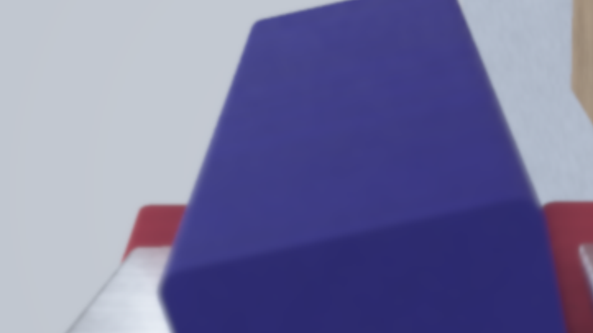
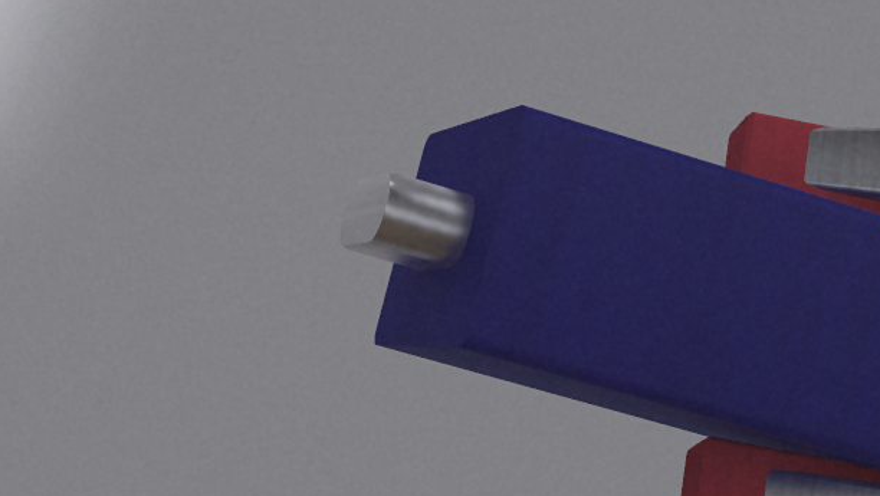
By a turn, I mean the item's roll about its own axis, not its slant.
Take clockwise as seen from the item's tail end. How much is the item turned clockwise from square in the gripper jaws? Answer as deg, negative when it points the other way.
-12

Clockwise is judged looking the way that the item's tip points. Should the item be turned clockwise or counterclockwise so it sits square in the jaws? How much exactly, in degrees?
12 deg clockwise

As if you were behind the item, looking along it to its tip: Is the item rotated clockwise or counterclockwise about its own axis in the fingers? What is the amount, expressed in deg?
12 deg counterclockwise
